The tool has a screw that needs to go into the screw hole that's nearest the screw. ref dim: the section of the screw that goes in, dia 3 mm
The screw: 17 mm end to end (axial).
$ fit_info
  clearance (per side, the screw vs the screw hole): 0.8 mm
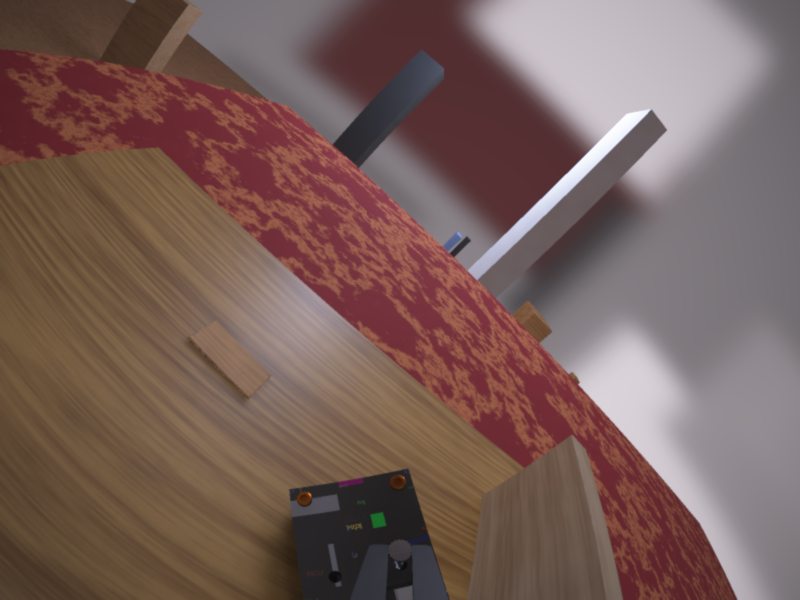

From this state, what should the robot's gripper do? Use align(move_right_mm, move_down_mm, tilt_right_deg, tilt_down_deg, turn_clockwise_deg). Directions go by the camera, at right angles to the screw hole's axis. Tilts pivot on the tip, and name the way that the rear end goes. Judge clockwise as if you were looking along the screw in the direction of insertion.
align(0.9, -0.7, -2, 2, 0)
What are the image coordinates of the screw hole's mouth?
[400, 564]
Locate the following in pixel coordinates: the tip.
[398, 564]
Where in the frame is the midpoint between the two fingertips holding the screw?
[400, 549]
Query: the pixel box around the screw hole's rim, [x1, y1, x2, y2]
[394, 558, 407, 570]
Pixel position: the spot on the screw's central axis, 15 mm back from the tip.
[400, 551]
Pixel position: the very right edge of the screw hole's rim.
[407, 564]
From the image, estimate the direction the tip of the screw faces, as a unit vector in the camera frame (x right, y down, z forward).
[-0.05, 0.81, 0.59]
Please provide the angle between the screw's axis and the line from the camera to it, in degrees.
16 deg
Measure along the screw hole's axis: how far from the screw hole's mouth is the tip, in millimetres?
Hard to tell when looking along the axis: probably 0 to 15 mm. A look from the side would settle it.
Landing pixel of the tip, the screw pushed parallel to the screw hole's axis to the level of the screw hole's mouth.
[398, 566]
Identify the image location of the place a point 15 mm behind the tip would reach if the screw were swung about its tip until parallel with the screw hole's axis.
[398, 553]
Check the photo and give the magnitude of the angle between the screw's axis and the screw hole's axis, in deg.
3 deg
